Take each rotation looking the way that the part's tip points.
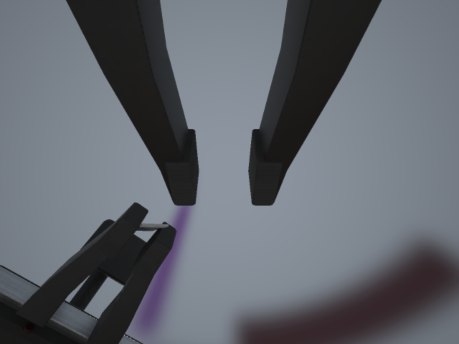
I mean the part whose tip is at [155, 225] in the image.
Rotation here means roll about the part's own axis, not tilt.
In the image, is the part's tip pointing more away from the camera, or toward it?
toward

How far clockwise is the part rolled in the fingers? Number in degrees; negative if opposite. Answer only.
31.2
